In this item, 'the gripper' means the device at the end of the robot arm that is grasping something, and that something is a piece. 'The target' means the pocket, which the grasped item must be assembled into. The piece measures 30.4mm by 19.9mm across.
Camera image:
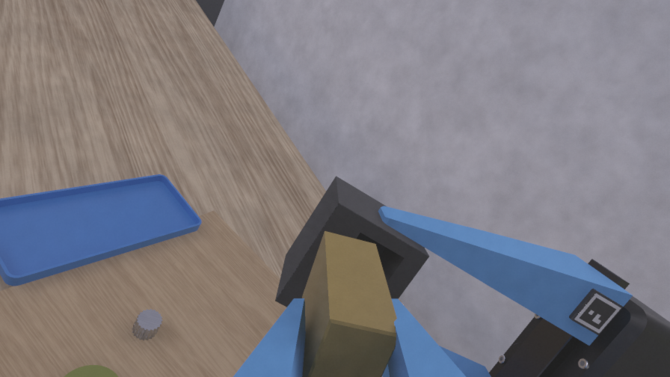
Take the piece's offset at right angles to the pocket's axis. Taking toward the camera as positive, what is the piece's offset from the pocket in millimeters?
11.8 mm

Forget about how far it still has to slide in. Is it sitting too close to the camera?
Yes

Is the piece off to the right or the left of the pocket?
It's off to the left.

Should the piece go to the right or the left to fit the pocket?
It should go to the right.

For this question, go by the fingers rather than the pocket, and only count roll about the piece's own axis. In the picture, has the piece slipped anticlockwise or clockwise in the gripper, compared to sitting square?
clockwise

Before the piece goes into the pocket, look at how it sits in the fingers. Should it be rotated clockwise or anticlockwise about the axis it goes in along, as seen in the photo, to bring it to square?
It should be rotated anticlockwise.

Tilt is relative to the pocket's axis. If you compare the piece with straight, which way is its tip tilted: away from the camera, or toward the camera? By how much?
Toward the camera, 7.4 degrees

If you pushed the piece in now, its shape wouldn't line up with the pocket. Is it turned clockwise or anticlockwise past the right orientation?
It's turned anticlockwise past it.
